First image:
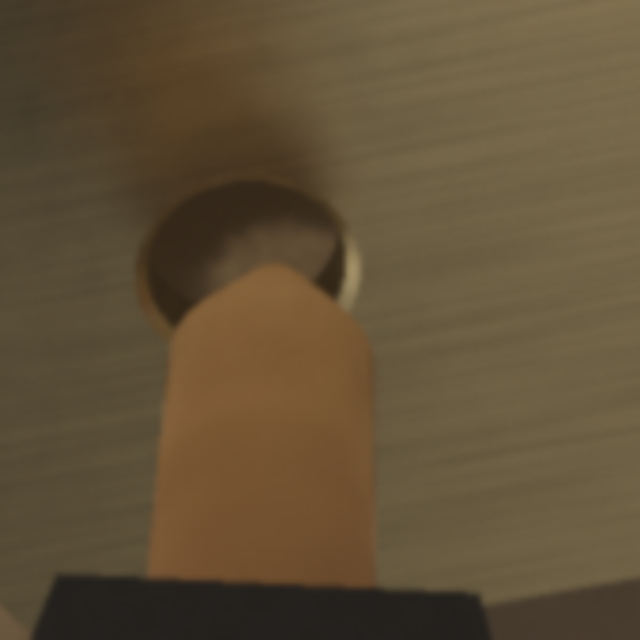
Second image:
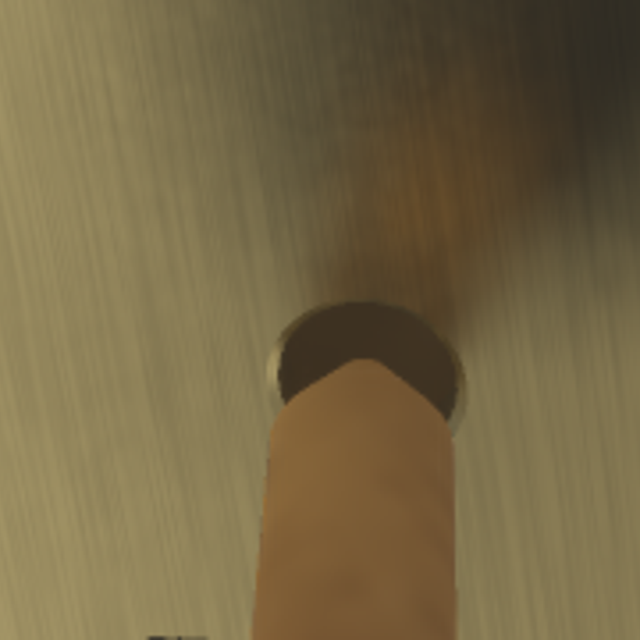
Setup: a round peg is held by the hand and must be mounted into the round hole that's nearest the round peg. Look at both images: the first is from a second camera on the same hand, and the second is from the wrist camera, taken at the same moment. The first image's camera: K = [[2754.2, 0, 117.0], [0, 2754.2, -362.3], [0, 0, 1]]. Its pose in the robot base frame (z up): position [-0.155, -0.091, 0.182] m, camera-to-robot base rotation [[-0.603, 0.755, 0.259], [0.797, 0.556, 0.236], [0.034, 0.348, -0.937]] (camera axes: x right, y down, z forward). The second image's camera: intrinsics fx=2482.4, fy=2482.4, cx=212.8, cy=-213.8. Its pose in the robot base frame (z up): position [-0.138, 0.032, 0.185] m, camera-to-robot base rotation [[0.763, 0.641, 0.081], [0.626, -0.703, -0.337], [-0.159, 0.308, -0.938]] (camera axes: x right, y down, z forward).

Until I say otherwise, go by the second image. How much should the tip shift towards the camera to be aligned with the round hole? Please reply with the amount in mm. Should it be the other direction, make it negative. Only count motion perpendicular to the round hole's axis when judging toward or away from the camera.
-1
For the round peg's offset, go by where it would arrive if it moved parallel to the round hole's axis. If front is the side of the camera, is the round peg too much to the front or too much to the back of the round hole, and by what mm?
Too much to the front, 1 mm.
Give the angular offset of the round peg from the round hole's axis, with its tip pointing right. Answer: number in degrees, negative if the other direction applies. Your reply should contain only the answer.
-5
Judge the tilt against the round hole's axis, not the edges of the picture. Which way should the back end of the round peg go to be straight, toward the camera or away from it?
Toward the camera, by 6°.
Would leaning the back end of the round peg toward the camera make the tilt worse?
No
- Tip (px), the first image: x=275, y=287
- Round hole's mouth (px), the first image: x=247, y=274
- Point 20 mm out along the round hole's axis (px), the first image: x=282, y=529
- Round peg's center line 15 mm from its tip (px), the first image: x=265, y=495
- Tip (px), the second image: x=364, y=379
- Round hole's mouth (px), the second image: x=366, y=387
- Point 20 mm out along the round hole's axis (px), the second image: x=325, y=604
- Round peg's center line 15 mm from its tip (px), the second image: x=356, y=567
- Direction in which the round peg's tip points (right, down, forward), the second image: [0.08, -0.42, 0.90]
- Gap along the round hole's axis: 1 mm
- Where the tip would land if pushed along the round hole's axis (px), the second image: x=366, y=367
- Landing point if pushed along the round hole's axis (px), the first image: x=273, y=272
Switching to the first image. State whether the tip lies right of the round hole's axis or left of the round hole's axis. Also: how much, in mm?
Right, 1 mm
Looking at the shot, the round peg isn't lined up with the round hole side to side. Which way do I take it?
Left
